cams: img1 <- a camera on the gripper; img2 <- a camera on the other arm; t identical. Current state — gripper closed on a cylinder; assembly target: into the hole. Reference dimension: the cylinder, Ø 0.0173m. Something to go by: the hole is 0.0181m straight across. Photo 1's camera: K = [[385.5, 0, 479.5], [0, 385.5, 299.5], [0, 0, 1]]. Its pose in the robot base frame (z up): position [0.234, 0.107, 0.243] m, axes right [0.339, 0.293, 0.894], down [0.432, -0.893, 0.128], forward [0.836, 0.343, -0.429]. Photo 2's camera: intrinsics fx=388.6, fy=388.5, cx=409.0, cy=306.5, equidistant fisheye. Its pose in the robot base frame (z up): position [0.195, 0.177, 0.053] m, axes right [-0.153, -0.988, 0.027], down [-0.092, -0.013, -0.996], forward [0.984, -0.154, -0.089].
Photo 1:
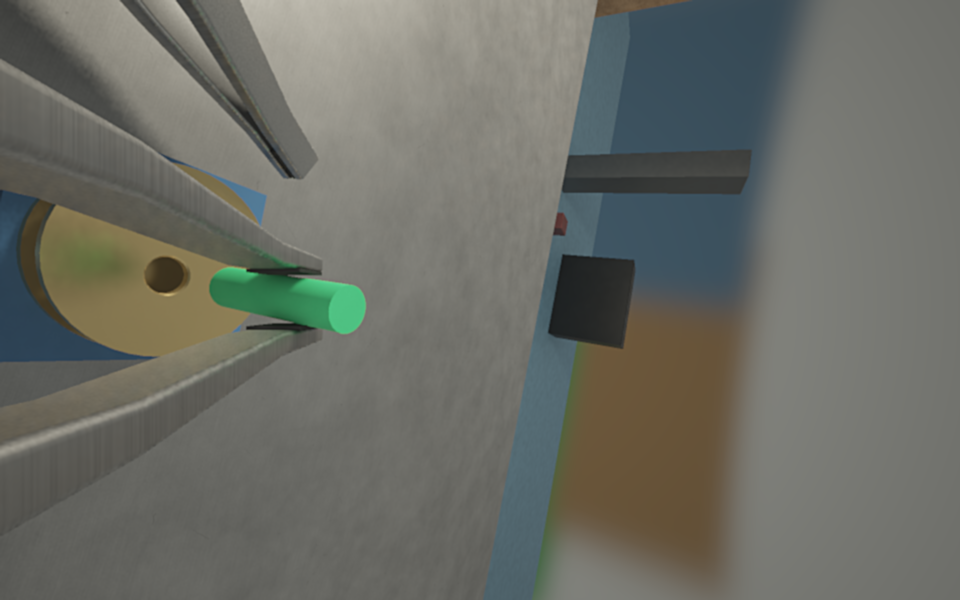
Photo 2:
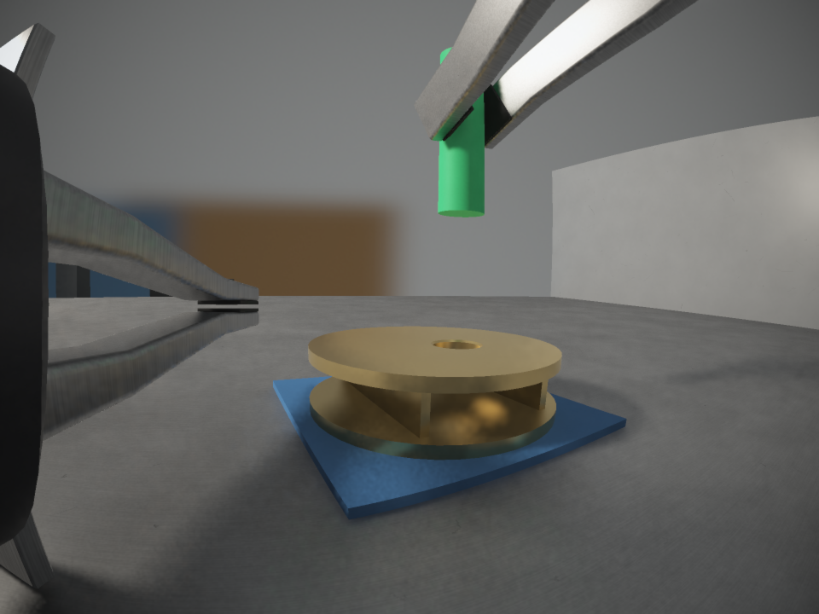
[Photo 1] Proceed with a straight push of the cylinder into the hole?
Yes. It's lined up and straight, so push it straight in.
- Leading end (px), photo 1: (230, 287)
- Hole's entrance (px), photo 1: (168, 275)
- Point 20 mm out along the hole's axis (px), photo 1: (191, 280)
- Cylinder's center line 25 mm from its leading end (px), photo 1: (268, 294)
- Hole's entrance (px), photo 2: (456, 344)
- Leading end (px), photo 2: (461, 213)
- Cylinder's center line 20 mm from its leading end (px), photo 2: (461, 162)
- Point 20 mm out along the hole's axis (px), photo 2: (458, 291)
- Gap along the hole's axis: 48.9 mm
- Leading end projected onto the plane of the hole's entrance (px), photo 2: (457, 344)
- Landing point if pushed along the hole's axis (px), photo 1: (168, 276)

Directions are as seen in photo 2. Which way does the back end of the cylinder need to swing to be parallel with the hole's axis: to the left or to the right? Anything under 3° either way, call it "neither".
neither

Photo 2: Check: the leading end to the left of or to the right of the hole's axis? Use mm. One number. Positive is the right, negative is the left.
0.1

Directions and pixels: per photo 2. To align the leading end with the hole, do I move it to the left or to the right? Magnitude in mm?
Left, 0.1 mm
